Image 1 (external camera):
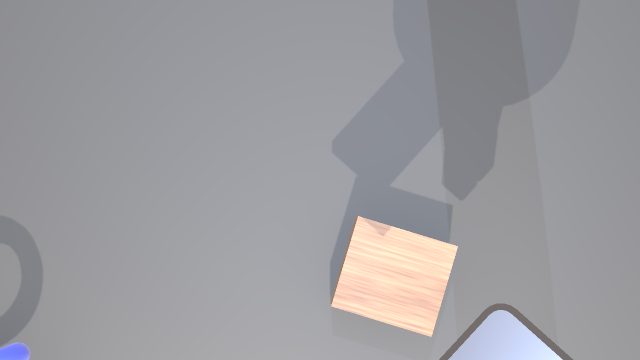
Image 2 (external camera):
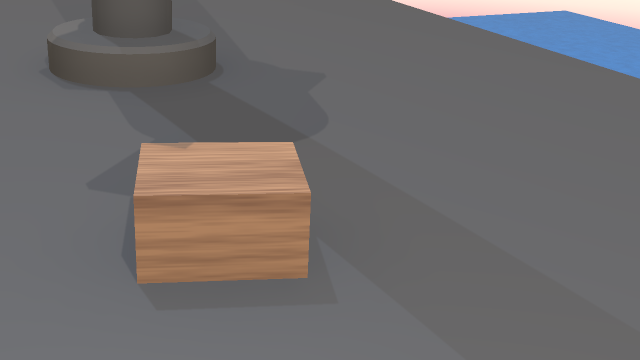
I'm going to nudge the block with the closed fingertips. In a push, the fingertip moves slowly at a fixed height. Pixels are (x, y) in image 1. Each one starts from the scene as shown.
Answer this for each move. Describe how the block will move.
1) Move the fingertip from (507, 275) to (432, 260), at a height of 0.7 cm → It slides, and turns counterclockwise by about 5° (seen from above).
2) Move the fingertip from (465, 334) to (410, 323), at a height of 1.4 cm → It slides, and turns clockwise by about 20° (seen from above).
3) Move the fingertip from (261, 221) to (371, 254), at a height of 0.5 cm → It slides, and turns clockwise by about 20° (seen from above).
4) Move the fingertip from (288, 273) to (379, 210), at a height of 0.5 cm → It slides, and turns clockwise by about 25° (seen from above).
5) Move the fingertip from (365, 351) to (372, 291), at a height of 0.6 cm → It slides, and turns clockwise by about 15° (seen from above).
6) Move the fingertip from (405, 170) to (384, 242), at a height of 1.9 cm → It slides, and turns counterclockwise by about 15° (seen from above).
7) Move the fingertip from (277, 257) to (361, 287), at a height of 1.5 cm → It slides, and turns counterclockwise by about 10° (seen from above).
